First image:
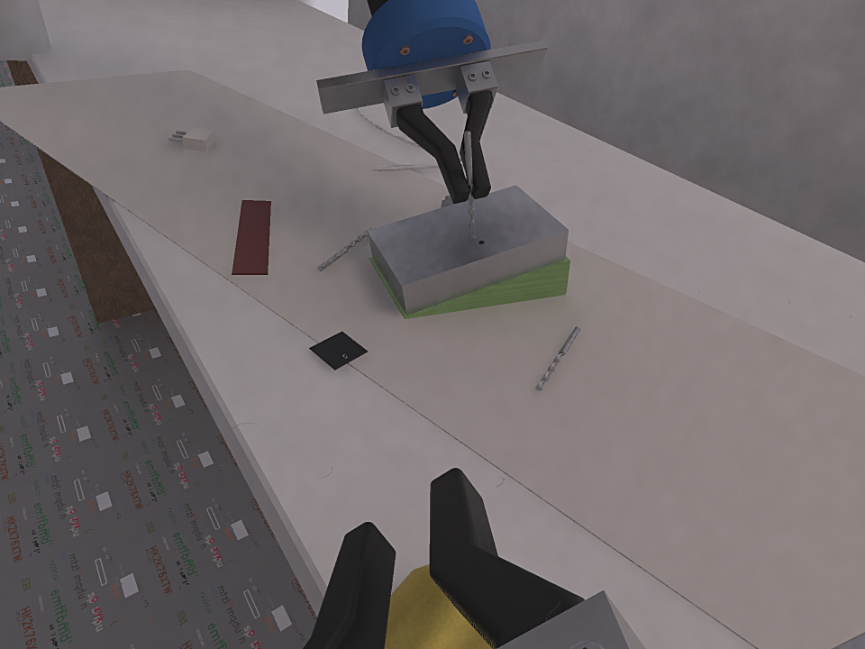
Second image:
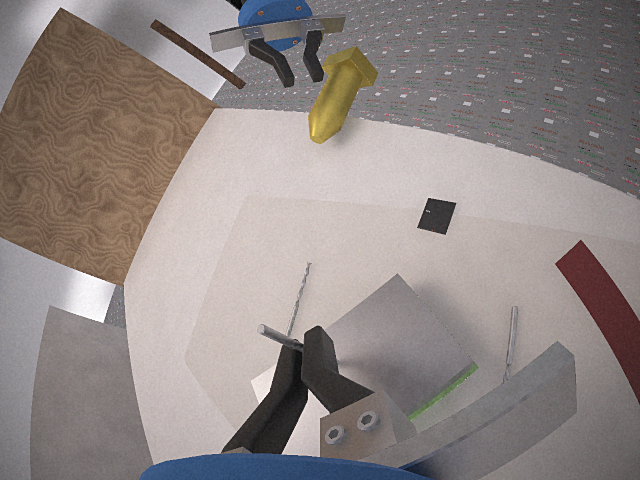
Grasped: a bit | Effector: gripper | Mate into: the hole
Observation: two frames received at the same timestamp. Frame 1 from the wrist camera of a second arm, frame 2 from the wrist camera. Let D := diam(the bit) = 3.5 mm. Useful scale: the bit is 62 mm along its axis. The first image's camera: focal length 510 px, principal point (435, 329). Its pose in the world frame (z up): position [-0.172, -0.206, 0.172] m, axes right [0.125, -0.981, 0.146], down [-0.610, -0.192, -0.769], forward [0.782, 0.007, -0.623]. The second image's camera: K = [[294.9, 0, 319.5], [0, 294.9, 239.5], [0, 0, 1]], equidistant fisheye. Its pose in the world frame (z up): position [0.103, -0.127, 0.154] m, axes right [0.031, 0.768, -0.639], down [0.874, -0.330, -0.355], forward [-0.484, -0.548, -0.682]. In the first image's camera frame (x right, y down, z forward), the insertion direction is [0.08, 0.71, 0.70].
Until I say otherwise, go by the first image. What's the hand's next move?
Move the bit 5.0 mm to the right and 4.5 mm toward the viewer. Then slide it straight in.
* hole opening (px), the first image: (481, 242)
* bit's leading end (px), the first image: (472, 238)
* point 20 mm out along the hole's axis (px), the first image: (480, 211)
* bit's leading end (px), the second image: (337, 363)
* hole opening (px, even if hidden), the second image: (327, 356)
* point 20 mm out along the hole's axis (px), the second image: (308, 347)
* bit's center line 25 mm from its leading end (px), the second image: (313, 353)
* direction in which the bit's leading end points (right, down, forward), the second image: [0.45, 0.52, 0.73]
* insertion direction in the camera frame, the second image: [0.46, 0.52, 0.72]
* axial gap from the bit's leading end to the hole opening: 0.2 mm
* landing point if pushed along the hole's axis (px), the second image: (337, 363)
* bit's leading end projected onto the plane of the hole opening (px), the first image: (472, 238)
